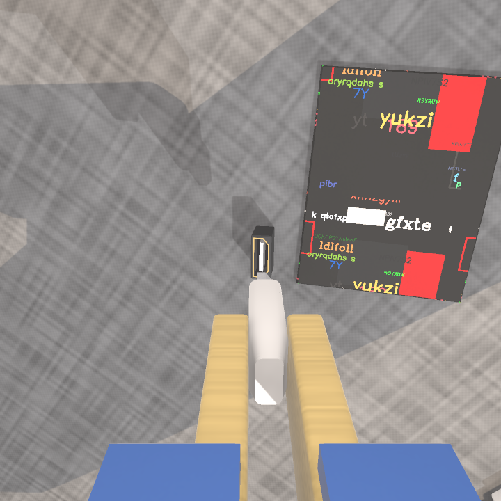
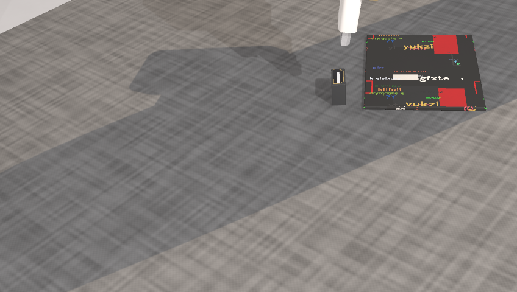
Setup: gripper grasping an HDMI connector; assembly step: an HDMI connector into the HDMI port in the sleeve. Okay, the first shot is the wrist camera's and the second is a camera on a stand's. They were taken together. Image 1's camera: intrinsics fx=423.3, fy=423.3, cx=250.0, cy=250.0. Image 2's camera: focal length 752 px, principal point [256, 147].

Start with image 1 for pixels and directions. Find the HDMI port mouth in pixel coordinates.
[260, 257]
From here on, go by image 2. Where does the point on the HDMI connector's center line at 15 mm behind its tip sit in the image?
[348, 13]
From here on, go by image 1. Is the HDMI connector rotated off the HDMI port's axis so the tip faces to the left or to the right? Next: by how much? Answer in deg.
9 degrees left
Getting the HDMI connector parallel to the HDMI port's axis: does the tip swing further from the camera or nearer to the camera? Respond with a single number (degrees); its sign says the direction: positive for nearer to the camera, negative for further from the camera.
-2
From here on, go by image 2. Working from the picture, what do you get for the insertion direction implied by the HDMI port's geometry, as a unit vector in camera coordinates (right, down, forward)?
[0.08, 0.80, 0.59]
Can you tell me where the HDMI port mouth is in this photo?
[338, 76]
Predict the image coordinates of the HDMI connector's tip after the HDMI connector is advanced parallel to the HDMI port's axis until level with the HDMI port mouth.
[345, 78]
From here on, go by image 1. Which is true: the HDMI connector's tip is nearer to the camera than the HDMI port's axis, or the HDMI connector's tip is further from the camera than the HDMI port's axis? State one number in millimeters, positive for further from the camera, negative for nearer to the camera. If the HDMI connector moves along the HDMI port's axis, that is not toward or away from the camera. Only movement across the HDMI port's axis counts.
1.8
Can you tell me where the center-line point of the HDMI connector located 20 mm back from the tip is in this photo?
[265, 328]
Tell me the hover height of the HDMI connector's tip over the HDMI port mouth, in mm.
24.0
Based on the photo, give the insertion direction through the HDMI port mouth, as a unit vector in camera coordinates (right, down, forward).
[0.14, -0.32, 0.94]
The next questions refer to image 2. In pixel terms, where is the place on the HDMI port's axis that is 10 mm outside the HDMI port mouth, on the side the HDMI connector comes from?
[338, 60]
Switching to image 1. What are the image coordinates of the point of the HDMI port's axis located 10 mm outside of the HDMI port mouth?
[257, 267]
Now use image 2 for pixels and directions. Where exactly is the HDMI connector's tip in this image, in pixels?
[344, 38]
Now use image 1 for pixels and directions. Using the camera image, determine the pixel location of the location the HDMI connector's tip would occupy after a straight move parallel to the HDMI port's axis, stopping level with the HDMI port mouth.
[270, 265]
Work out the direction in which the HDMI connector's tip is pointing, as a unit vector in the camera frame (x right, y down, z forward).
[0.00, -0.39, 0.92]
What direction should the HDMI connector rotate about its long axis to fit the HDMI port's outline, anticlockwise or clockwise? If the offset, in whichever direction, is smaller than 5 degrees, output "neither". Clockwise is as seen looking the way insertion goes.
neither
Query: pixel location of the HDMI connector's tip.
[263, 292]
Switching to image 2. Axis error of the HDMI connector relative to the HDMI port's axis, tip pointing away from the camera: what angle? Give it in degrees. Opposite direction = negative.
4
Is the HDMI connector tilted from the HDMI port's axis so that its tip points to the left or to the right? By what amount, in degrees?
8 degrees left
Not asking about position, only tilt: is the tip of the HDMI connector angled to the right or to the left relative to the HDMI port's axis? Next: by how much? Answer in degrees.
8 degrees left
